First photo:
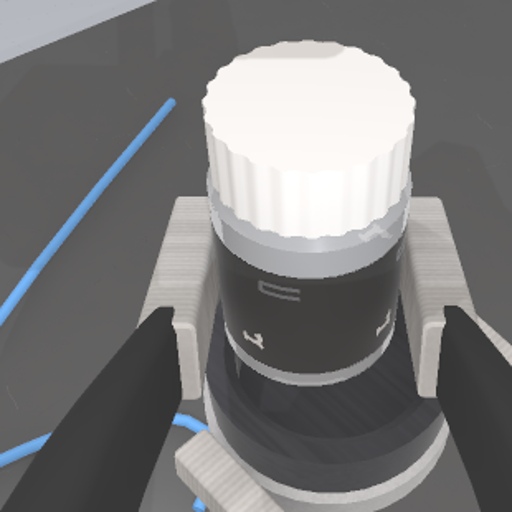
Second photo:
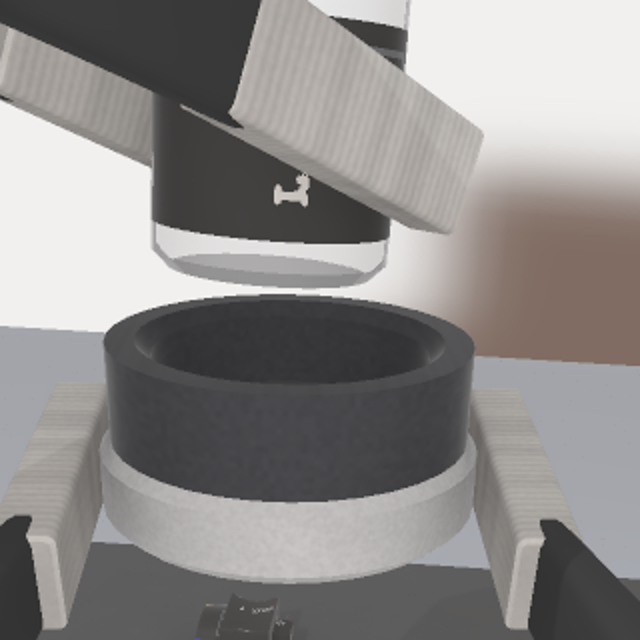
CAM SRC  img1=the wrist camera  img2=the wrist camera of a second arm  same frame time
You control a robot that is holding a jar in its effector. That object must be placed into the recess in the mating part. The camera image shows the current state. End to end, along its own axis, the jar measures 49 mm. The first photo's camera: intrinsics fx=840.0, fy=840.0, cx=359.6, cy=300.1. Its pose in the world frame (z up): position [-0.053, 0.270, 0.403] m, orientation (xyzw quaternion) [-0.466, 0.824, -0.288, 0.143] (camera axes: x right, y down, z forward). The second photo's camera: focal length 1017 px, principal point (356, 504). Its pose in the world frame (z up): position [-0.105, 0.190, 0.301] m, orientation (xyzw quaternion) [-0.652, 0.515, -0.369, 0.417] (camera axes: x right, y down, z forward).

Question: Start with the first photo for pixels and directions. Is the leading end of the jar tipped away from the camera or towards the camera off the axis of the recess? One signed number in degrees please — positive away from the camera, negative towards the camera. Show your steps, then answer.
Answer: Leading end at (310, 321)
30 mm back along its center line: (310, 203)
If it were straight, that would be at (310, 213)
The difference has a component of 10.8 px away from the camera
At about 4.89 px/mm, that's 10.8 / 4.89 = 2.2 mm
Its rear end leans asin(2.2 / 30) = 4° that way, so its leading end points towards the camera
So: -4

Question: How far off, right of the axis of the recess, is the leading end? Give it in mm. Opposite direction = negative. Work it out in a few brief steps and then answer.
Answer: Leading end at (310, 321), recess at (332, 345)
Gap along the axis ≈ 8.2 mm
Pushed straight in, it lands at (310, 345)
Its miss has a component of 22.0 px left
Scale that way ≈ 5.24 px/mm
Offset = 22.0 / 5.24 = 4.2 mm
So: -4.2
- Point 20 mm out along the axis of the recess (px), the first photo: (334, 284)
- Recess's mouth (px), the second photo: (291, 336)
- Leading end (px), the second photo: (269, 269)
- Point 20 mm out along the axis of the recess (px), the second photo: (292, 180)
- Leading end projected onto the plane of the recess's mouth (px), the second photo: (269, 330)

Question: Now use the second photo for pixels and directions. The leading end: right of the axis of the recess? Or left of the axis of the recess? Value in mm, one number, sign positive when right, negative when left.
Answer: -2.9

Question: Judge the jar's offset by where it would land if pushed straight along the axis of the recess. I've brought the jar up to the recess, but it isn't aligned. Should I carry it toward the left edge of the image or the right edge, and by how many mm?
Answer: The right edge, 2.9 mm

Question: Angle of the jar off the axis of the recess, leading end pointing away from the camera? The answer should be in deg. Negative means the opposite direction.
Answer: -3

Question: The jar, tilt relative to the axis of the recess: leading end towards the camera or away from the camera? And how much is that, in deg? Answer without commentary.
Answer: Towards, 3°
